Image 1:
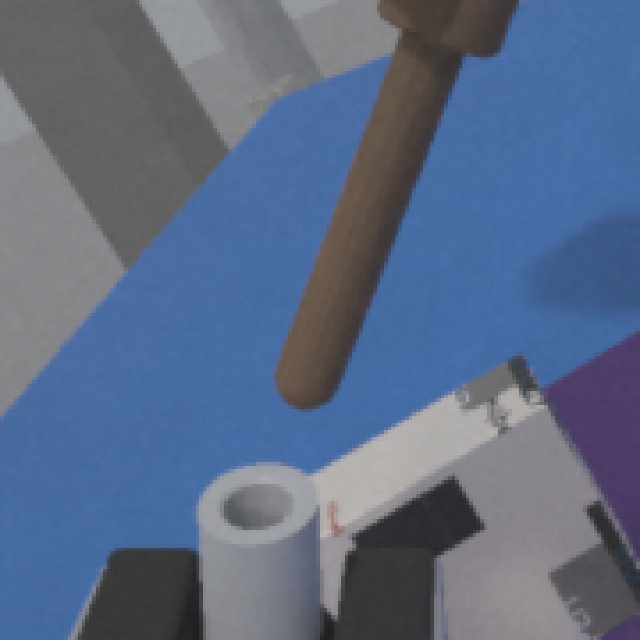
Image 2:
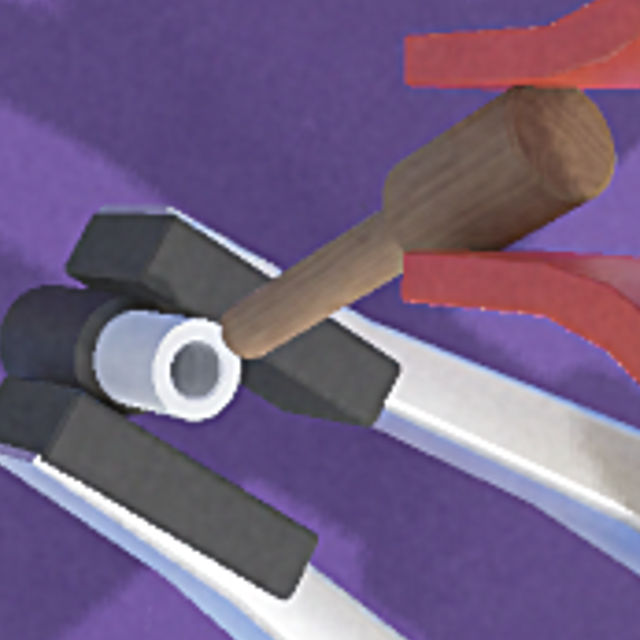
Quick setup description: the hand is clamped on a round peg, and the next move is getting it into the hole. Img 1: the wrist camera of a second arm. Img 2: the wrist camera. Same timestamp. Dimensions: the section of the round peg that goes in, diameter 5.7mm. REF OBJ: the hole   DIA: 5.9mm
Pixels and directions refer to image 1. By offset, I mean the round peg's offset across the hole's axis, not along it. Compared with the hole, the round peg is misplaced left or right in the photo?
Right
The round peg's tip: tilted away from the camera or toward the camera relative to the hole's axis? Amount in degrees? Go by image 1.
Toward, 7°
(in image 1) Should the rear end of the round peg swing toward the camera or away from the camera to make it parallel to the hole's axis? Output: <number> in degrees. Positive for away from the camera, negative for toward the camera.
-7
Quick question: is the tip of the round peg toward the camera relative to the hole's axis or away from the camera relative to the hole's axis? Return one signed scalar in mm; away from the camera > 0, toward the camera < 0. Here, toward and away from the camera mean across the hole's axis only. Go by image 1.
2
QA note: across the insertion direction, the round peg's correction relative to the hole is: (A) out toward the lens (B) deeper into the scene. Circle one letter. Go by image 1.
A
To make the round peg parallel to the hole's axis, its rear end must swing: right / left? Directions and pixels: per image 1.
Left
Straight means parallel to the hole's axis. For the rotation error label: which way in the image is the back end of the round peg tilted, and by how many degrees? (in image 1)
Right, 21°
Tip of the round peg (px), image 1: [297, 404]
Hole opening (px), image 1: [258, 502]
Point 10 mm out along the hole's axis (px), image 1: [254, 401]
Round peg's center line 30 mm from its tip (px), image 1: [419, 79]
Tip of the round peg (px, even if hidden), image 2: [234, 337]
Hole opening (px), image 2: [197, 369]
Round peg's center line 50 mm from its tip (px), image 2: [548, 144]
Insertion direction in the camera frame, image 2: [-0.49, 0.02, 0.87]
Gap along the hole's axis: 8 mm
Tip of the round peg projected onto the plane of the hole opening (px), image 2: [194, 331]
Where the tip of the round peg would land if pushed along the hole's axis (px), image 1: [299, 484]
